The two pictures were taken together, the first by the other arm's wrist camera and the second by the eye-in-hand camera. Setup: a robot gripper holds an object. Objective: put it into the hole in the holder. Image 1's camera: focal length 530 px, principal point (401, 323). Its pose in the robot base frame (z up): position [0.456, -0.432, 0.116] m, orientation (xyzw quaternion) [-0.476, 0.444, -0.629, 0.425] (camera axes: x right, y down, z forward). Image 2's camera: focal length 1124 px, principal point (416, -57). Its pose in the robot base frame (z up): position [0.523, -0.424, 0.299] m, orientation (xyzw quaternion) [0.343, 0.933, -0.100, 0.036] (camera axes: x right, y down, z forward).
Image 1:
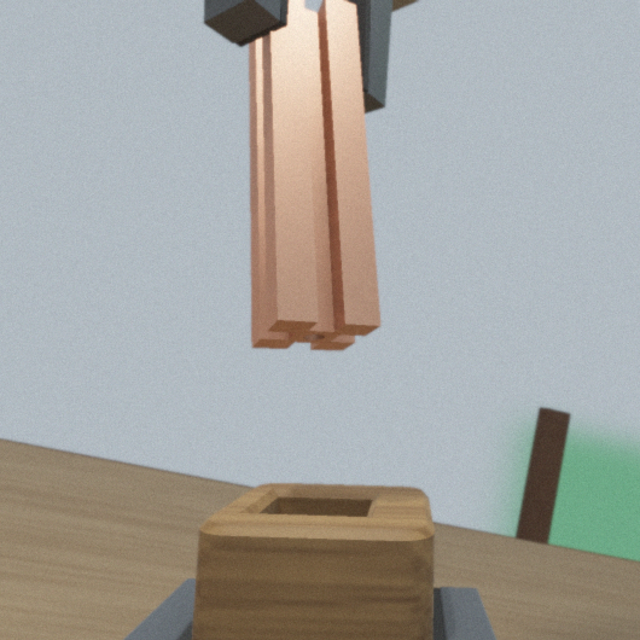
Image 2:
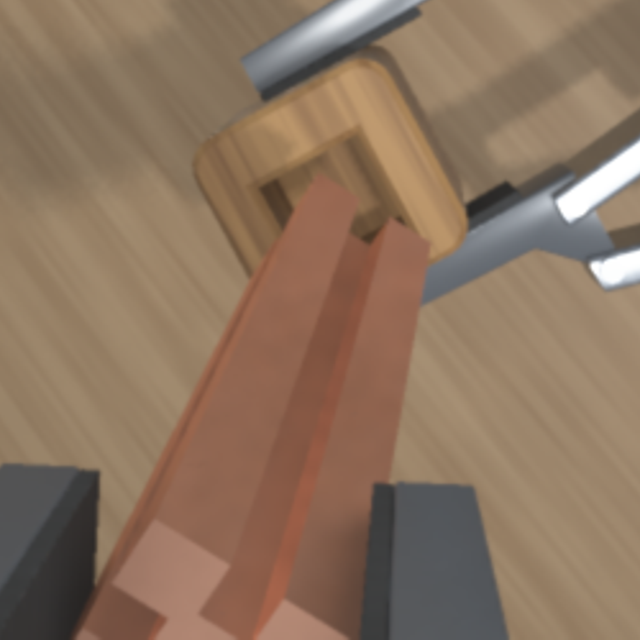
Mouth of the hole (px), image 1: (317, 500)
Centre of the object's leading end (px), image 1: (314, 337)
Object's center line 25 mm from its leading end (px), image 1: (309, 223)
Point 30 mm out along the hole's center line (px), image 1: (324, 349)
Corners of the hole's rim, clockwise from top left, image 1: (250, 511), (278, 489), (372, 492), (364, 514)
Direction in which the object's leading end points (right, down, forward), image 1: [0.09, 0.96, -0.28]
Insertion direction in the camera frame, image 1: [-0.03, 0.99, -0.12]
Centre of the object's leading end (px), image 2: (340, 259)
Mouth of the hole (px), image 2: (333, 212)
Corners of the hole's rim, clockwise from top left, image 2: (257, 189), (356, 135), (410, 234), (311, 289)
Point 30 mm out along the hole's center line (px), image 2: (318, 256)
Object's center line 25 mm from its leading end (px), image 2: (311, 344)
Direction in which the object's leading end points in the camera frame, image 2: [0.09, -0.17, 0.98]
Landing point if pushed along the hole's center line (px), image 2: (353, 210)
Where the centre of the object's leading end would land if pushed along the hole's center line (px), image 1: (306, 504)
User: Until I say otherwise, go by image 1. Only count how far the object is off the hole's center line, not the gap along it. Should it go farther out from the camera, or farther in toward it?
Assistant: Farther out from the camera, 2.9 mm.
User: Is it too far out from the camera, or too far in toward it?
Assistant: Too far in toward the camera, 2.9 mm.
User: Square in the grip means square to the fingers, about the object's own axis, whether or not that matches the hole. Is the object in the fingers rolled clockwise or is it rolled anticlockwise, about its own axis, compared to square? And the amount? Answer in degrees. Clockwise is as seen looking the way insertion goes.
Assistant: 29.2° clockwise
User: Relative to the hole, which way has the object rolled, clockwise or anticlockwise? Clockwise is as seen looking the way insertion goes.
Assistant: Anticlockwise
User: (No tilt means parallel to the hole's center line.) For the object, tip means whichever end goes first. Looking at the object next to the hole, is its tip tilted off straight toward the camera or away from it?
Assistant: Its tip is tilted off toward the camera.
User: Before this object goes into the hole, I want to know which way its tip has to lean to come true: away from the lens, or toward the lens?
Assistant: Away from the lens
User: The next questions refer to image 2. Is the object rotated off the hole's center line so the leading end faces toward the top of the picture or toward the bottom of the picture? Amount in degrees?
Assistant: 10.2° up
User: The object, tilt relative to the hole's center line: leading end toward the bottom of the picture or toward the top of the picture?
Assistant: Up
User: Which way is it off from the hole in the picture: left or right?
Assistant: Right
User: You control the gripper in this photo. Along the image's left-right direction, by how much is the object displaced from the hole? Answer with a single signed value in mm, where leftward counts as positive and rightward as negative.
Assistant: -3.6 mm
